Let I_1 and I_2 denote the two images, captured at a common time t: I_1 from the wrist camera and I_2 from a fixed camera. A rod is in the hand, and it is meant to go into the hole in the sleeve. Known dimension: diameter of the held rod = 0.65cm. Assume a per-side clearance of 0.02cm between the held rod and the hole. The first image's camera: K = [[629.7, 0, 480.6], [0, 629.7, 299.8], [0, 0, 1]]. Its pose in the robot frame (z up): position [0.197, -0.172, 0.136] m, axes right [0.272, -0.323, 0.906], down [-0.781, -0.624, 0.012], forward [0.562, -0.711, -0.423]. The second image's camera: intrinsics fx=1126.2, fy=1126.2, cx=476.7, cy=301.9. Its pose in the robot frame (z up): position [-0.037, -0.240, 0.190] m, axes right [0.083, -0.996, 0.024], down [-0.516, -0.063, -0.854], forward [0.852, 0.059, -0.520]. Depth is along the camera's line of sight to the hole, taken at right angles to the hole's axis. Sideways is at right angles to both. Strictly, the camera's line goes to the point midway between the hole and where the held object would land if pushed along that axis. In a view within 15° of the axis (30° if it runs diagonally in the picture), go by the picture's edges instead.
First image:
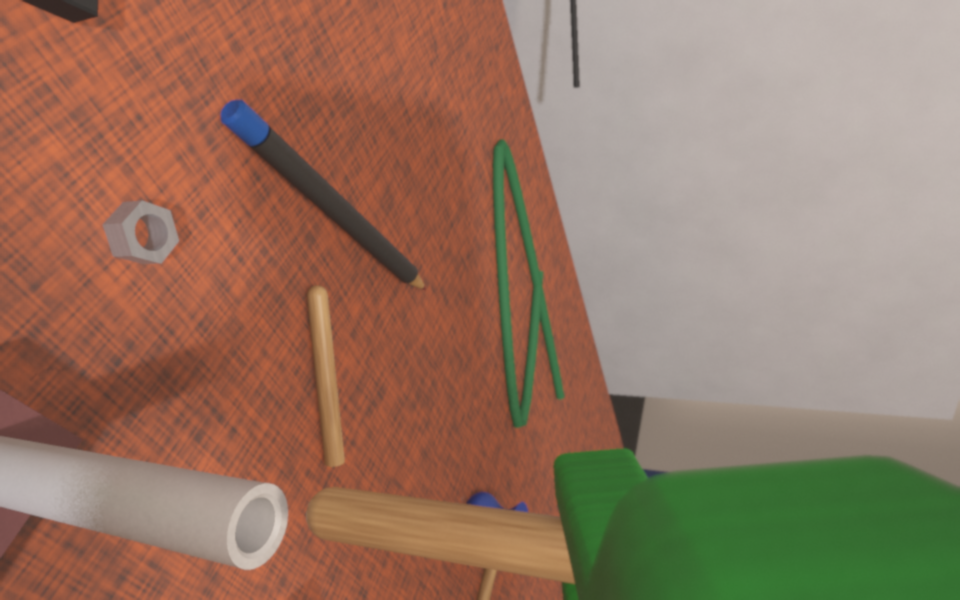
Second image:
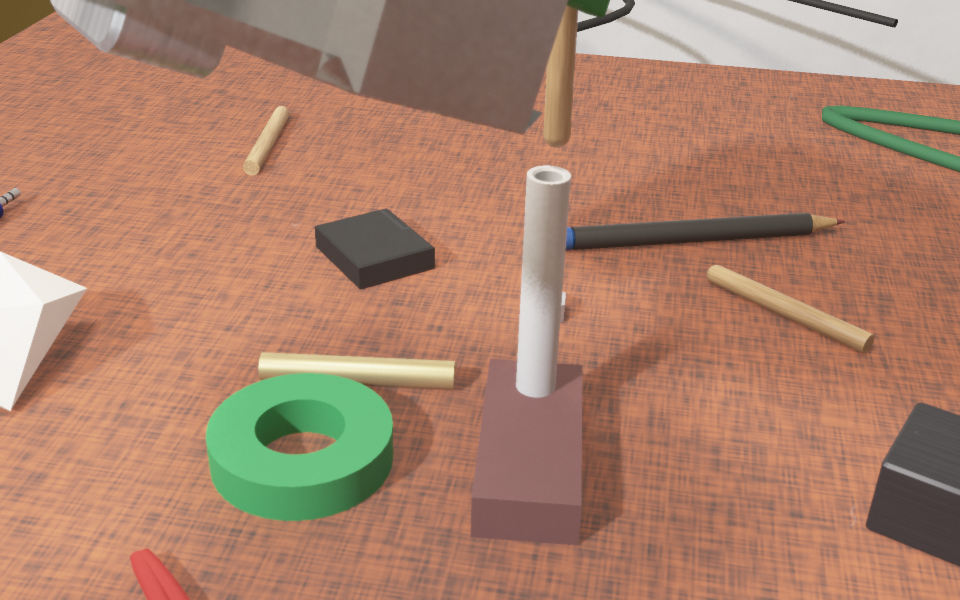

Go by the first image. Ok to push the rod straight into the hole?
No. Move the rod 3.1 mm down in the image and 2.2 mm closer to the camera. Then guide it straight in.
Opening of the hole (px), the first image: (259, 525)
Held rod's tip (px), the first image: (312, 510)
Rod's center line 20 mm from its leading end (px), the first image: (447, 531)
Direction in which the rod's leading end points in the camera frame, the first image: [-0.91, 0.02, 0.41]
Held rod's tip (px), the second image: (556, 146)
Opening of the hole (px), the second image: (548, 174)
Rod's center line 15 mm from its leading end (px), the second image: (559, 86)
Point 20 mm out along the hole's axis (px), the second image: (553, 96)
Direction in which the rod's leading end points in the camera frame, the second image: [-0.02, 0.87, 0.50]
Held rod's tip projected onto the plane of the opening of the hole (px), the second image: (555, 168)
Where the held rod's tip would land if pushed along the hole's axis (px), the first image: (277, 503)

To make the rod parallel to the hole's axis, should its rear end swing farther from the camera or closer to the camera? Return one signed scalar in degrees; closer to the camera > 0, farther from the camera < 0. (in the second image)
2
